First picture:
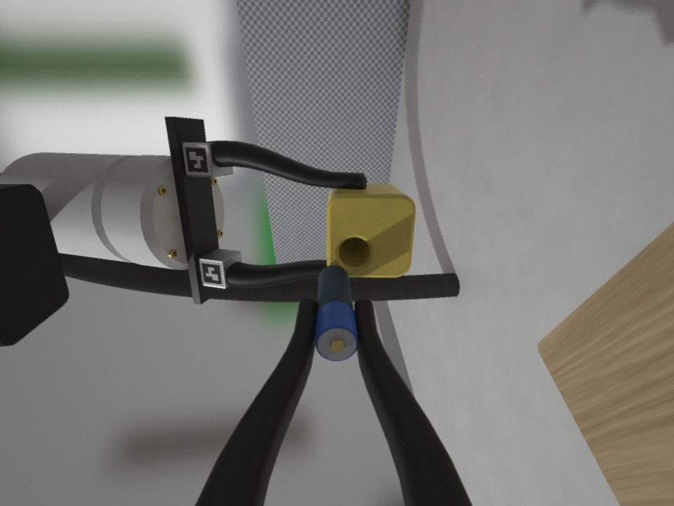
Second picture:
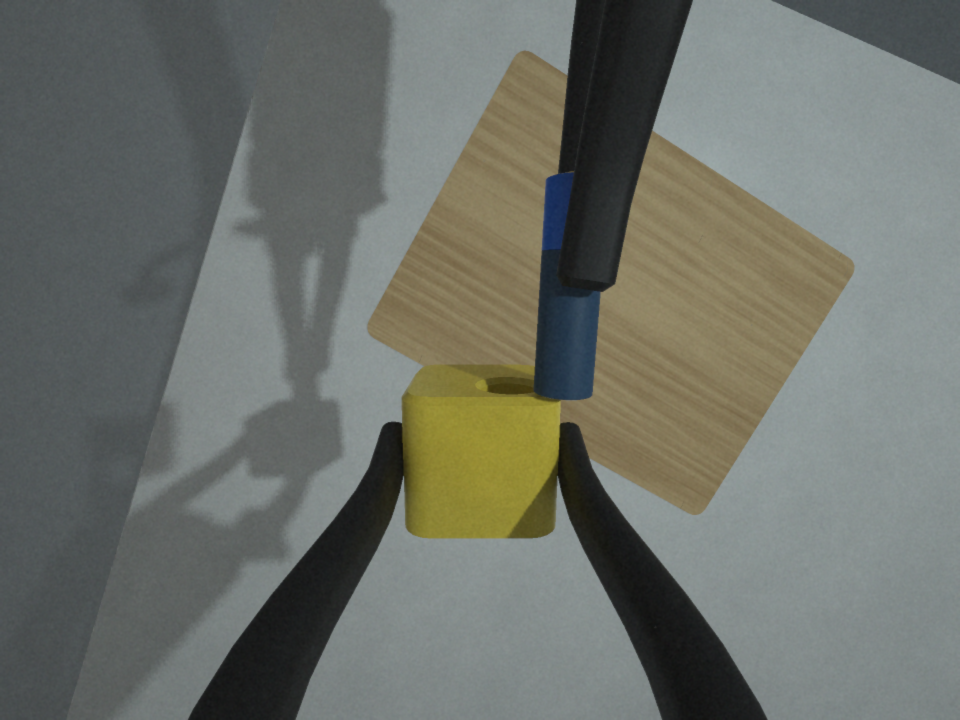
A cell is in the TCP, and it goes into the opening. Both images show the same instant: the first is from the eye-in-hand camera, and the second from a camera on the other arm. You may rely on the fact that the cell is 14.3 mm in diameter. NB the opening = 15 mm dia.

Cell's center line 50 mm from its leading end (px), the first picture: (337, 344)
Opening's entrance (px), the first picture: (354, 253)
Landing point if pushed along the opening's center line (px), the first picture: (333, 278)
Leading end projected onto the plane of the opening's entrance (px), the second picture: (562, 395)
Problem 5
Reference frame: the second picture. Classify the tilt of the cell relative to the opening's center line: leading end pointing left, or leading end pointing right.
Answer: Left
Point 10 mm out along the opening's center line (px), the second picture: (509, 347)
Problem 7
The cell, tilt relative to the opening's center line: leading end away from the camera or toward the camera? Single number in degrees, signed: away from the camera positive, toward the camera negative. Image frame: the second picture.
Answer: -2
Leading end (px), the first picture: (333, 278)
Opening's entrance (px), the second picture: (509, 385)
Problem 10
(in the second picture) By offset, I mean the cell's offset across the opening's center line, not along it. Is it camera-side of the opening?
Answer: Yes.
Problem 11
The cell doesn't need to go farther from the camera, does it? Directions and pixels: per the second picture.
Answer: Yes, it does.
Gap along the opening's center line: 0.5 mm
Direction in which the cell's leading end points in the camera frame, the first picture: [-0.05, -0.36, 0.93]
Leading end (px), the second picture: (562, 393)
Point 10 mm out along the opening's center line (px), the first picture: (355, 261)
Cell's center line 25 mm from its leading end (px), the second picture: (569, 290)
